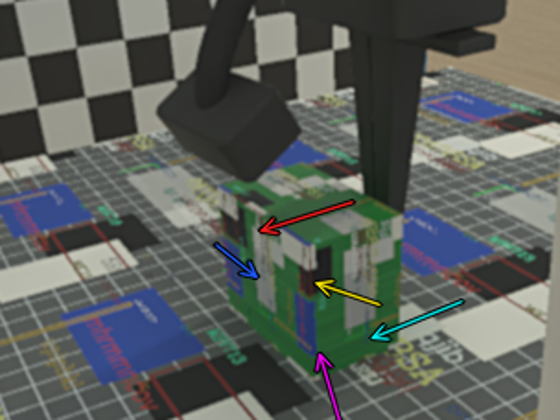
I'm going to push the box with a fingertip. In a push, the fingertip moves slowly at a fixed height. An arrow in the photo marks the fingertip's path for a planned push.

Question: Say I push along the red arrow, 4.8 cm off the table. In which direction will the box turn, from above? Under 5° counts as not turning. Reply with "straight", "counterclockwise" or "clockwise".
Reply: counterclockwise
